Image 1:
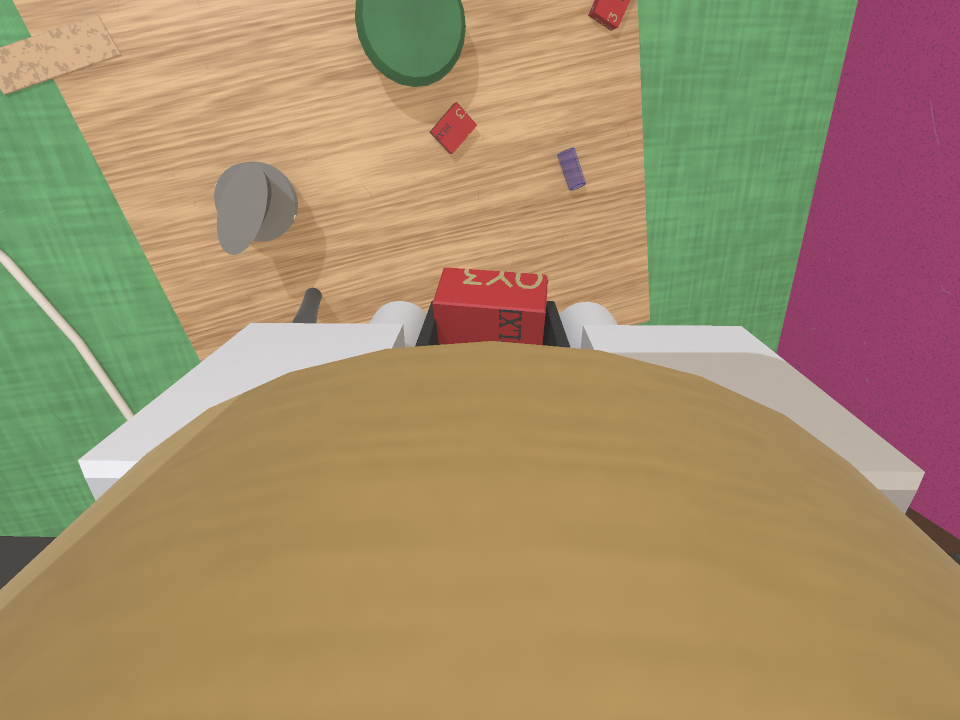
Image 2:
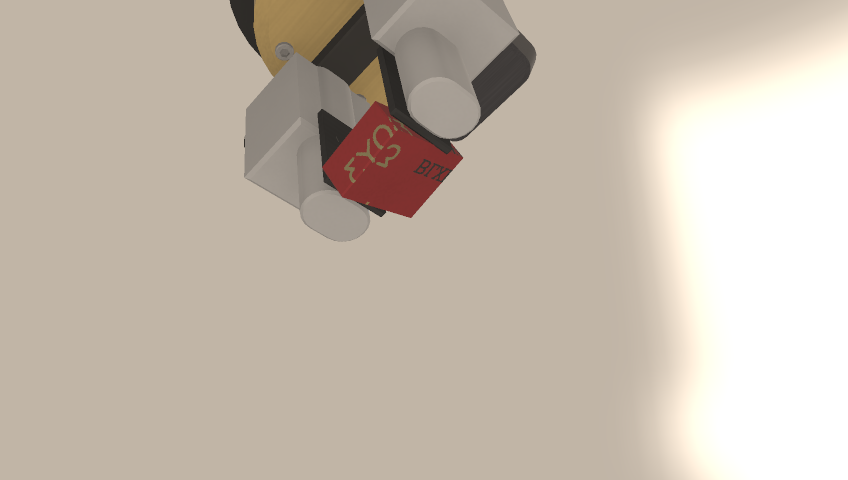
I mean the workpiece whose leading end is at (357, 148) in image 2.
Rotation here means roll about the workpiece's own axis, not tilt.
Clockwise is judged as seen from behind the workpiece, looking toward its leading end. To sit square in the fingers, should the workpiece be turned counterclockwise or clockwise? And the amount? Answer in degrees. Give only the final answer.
Counterclockwise, 7 deg

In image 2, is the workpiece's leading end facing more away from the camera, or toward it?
Toward

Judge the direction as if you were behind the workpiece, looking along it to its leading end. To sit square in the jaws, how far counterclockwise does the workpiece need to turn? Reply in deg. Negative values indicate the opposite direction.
7

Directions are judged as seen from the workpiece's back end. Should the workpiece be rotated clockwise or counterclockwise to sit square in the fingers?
Counterclockwise
